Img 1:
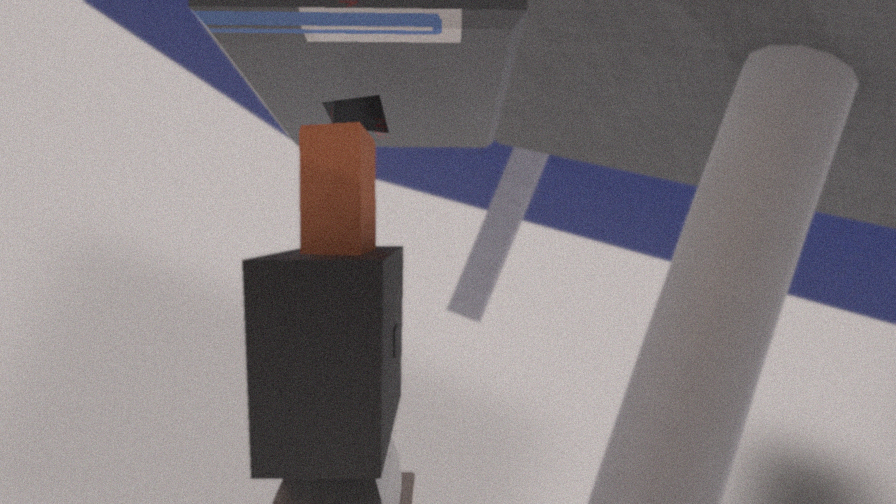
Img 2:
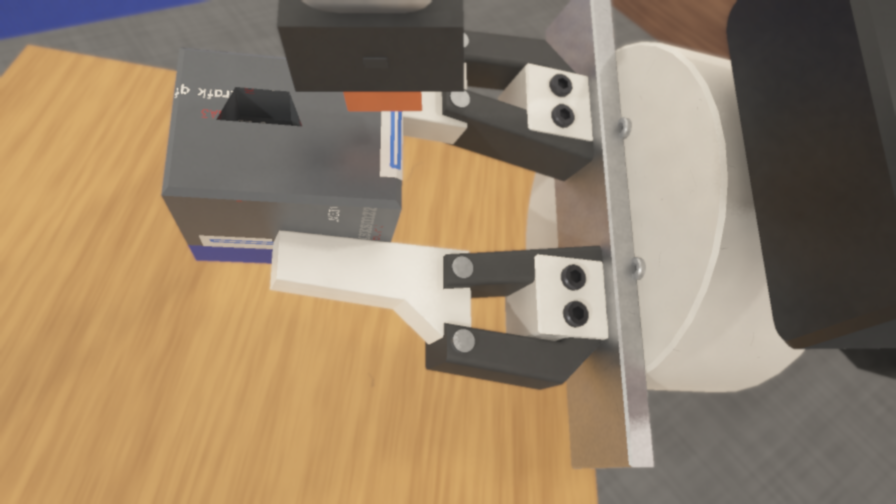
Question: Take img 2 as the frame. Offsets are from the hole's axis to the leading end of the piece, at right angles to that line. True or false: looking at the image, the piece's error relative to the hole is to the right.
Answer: True
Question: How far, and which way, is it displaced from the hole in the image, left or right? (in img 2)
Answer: 21.3 mm right
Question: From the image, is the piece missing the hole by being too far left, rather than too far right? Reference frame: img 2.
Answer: No
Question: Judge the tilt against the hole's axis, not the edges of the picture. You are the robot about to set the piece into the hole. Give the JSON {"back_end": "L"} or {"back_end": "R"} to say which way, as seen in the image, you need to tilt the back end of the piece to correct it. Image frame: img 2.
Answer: {"back_end": "R"}
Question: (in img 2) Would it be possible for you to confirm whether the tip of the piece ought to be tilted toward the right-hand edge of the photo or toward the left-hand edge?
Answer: It ought to be tilted toward the left-hand edge.
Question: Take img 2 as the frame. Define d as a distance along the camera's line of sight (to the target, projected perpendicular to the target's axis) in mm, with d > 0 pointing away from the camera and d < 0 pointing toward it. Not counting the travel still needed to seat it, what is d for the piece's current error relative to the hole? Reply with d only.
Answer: -1.7
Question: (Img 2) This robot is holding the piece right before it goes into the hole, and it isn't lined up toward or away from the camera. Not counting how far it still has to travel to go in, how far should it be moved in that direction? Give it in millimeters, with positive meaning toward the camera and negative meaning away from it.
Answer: -1.7 mm
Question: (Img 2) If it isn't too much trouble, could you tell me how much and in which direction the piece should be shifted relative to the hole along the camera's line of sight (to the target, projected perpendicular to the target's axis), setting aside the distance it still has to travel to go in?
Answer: 1.7 mm away from the camera
